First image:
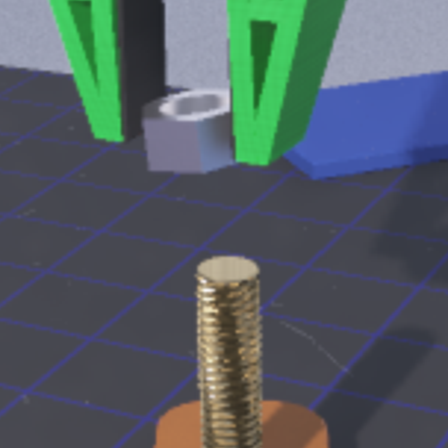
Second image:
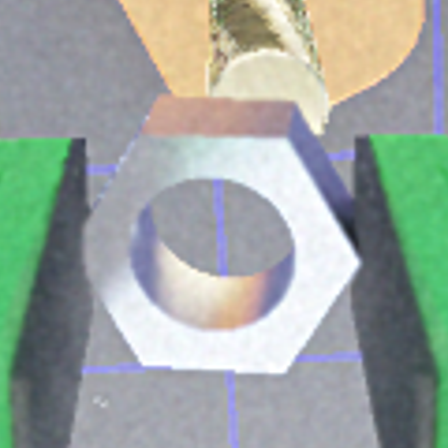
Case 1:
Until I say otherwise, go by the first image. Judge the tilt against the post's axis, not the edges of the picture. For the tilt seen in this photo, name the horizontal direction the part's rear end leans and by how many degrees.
Left, 6°
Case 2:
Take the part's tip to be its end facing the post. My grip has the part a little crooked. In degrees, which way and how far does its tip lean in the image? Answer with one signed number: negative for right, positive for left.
-6°
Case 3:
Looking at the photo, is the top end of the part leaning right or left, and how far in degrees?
Left, 6°
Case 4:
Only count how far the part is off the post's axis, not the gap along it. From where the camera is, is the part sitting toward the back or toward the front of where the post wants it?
back
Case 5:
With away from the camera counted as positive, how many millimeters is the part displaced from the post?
0.7 mm
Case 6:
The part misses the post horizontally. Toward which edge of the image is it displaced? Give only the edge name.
left
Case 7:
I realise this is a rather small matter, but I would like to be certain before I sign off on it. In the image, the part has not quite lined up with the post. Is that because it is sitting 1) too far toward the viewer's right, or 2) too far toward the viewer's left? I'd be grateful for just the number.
2
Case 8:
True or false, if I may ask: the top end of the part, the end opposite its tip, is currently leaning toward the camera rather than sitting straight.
False
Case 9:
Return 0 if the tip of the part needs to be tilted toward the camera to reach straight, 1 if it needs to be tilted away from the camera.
1
